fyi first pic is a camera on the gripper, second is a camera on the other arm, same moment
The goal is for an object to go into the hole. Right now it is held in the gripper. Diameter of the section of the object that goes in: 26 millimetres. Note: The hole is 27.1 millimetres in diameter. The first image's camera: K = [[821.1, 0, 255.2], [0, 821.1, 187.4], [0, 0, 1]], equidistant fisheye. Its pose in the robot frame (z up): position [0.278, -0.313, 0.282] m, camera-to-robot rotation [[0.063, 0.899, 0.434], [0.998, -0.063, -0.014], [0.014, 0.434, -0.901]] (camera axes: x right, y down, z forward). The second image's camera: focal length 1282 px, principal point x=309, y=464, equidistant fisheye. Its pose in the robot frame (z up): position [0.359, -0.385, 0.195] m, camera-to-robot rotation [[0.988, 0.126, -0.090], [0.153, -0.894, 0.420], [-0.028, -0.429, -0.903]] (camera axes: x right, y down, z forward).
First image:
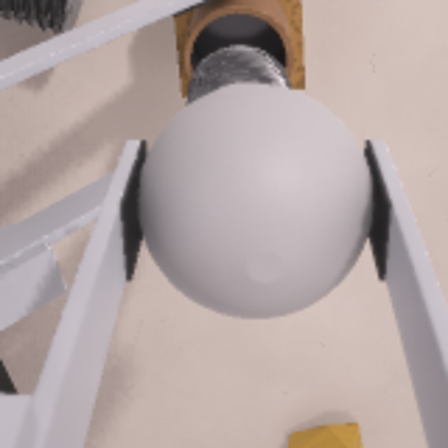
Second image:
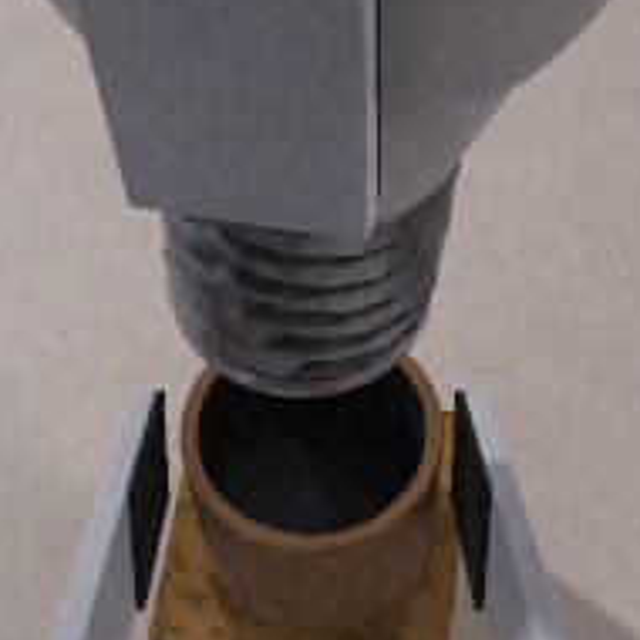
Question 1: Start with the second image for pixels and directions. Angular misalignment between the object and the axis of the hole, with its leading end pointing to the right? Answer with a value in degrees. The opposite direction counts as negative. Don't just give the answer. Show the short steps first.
Leading end at x=300, y=291
10 mm back along its center line: x=303, y=226
If it were straight, that would be at x=296, y=231
The difference has a component of 7.7 px to the right
At about 11.03 px/mm, that's 7.7 / 11.03 = 0.7 mm
Its back end leans asin(0.7 / 10) = 4° that way, so its leading end points to the left
Answer: -4
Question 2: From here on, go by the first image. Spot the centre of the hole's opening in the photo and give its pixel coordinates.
x=238, y=60
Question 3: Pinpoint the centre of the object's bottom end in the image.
x=238, y=92
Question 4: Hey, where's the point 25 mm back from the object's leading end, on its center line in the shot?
x=245, y=135
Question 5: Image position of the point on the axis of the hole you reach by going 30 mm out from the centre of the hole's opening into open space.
x=238, y=95
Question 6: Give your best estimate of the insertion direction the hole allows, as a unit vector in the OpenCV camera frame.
[-0.01, -0.43, 0.90]
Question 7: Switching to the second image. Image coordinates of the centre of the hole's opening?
x=311, y=428
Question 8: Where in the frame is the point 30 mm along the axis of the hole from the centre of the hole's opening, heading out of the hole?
x=303, y=287
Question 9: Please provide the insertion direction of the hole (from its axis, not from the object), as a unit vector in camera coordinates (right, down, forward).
[0.03, 0.43, 0.90]
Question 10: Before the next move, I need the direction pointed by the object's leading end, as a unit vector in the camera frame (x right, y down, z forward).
[-0.04, 0.47, 0.88]
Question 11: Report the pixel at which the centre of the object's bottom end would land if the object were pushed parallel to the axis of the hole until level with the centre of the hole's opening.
x=308, y=426
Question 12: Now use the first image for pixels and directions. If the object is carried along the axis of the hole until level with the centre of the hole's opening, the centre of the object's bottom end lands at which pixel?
x=239, y=58
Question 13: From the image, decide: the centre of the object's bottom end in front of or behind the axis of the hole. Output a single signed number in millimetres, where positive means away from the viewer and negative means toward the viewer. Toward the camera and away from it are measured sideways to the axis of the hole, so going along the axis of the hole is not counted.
-0.4
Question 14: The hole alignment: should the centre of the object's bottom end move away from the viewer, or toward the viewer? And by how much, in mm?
away, 0.4 mm
